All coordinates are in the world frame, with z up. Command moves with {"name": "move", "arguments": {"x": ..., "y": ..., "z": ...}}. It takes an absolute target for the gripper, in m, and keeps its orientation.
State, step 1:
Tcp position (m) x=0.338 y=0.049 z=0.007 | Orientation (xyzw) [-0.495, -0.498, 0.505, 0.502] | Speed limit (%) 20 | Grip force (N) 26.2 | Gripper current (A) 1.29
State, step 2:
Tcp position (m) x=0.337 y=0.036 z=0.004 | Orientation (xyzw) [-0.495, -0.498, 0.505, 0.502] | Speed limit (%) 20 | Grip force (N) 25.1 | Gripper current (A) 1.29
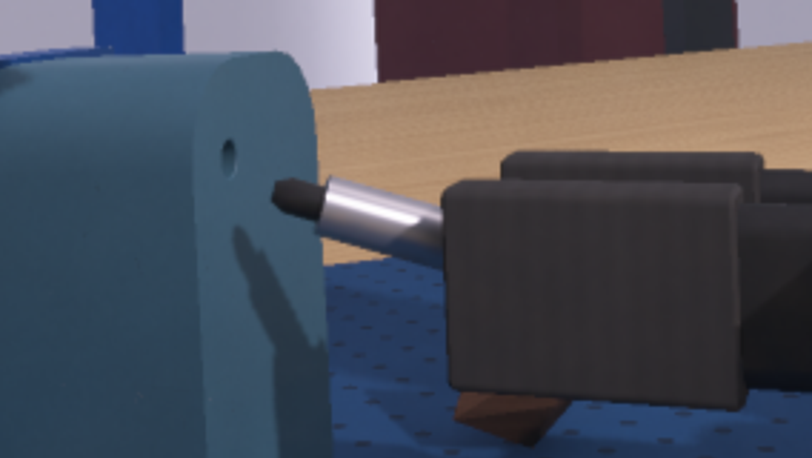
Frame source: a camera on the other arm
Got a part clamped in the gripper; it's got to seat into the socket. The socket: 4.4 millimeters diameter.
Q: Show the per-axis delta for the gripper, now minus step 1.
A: x=-0.001 y=-0.013 z=-0.003
